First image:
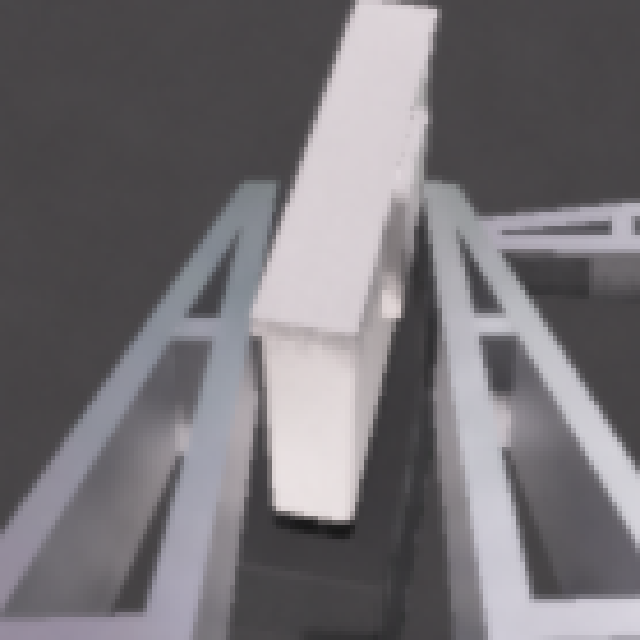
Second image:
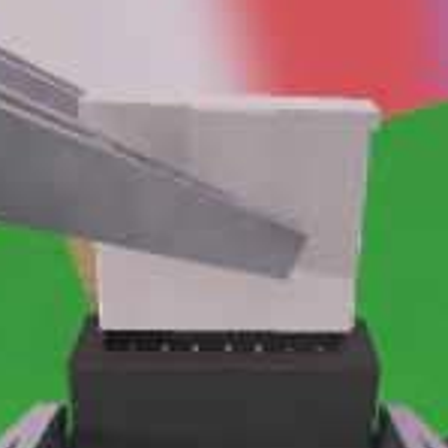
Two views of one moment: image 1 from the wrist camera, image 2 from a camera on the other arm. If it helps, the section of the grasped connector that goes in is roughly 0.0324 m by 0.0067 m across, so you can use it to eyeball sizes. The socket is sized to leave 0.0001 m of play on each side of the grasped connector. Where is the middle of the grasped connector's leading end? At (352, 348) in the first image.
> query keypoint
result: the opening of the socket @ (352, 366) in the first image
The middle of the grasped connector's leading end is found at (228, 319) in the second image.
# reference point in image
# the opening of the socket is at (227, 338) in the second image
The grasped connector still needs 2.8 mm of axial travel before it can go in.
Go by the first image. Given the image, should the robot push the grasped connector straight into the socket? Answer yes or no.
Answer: Yes. It's lined up and straight, so guide it straight in.
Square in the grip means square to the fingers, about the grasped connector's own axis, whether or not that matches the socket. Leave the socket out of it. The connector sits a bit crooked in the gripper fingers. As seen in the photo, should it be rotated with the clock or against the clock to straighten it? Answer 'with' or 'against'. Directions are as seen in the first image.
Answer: against
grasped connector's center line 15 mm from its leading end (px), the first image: (355, 250)
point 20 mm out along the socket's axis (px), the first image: (355, 234)
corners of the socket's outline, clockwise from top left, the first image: (353, 228), (416, 238), (351, 541), (271, 527)
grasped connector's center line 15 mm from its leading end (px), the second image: (230, 212)
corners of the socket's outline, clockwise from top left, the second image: (108, 324), (344, 327), (351, 353), (99, 350)
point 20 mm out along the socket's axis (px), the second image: (230, 196)
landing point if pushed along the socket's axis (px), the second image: (228, 338)
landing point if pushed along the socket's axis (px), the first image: (352, 365)
